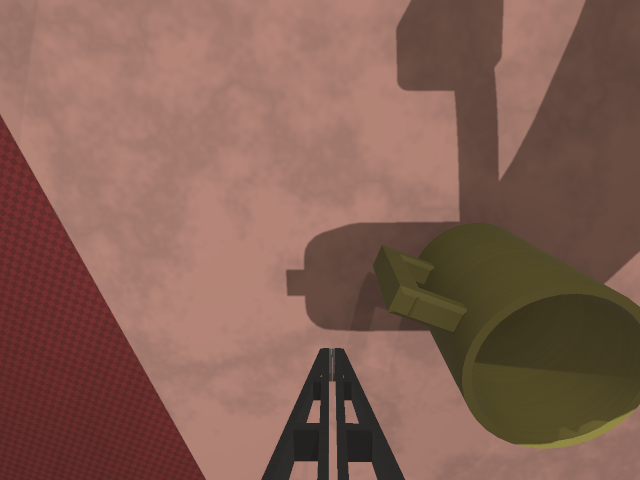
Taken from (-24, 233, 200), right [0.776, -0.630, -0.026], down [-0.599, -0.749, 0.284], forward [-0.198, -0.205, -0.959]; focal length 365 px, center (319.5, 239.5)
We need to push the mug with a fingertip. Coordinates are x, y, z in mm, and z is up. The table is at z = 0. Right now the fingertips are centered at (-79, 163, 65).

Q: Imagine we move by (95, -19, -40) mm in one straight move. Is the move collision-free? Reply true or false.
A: false

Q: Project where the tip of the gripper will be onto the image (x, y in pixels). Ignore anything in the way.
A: (507, 228)

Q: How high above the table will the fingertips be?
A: 25 mm

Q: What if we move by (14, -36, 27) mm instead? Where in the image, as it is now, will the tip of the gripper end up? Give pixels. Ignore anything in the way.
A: (423, 441)

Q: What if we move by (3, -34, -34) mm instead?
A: (375, 356)

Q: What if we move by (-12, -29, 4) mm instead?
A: (353, 418)

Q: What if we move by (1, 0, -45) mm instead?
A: (333, 302)

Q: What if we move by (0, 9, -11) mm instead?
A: (320, 325)

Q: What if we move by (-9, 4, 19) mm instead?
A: (307, 388)

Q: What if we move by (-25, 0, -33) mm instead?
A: (293, 342)
